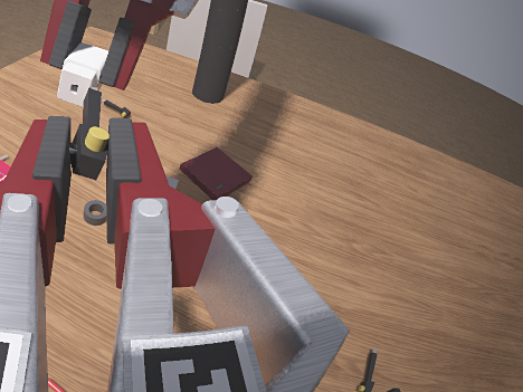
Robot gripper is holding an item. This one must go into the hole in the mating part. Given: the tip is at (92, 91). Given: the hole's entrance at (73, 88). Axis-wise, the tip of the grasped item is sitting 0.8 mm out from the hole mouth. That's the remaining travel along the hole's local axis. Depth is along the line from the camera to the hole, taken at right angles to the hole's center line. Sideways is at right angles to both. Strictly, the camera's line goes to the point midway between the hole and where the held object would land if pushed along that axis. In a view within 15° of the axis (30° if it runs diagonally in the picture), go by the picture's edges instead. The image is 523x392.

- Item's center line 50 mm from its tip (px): (88, 167)
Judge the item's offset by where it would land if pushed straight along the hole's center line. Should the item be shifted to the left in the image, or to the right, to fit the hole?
It should be shifted to the left.
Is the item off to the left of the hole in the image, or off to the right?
It's off to the right.
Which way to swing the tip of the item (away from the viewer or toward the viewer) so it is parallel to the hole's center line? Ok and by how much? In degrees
Toward, 14°
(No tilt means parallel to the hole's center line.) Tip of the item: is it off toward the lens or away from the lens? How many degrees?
Away from the lens, 14°
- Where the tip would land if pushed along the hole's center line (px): (93, 90)
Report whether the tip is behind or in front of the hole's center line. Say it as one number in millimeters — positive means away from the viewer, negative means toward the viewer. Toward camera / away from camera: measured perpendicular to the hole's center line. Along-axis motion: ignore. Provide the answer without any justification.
-4.4
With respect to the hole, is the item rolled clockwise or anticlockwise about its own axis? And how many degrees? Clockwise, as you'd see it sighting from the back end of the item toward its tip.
Hard to tell from this view: probably between 21° clockwise and 9° anticlockwise. I'd look again from closer, or from another side.
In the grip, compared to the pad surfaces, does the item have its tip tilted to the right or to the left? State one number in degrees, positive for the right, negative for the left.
0
